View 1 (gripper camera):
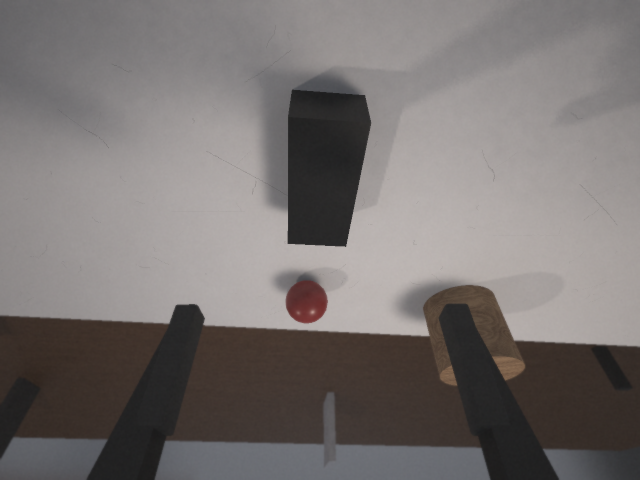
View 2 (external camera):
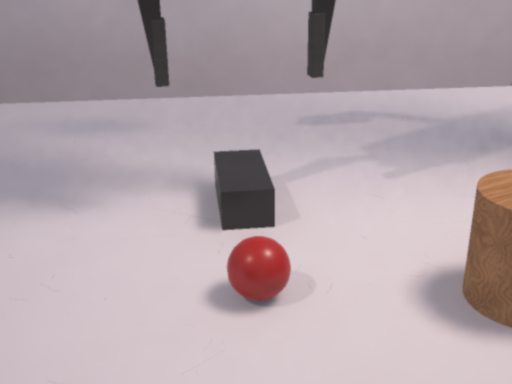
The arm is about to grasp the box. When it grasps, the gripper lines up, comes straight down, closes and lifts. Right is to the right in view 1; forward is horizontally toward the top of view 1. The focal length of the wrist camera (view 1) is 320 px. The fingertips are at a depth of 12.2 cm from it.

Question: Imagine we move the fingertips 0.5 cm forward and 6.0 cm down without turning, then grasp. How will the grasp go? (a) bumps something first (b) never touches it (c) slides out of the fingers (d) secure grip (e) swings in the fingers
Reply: b
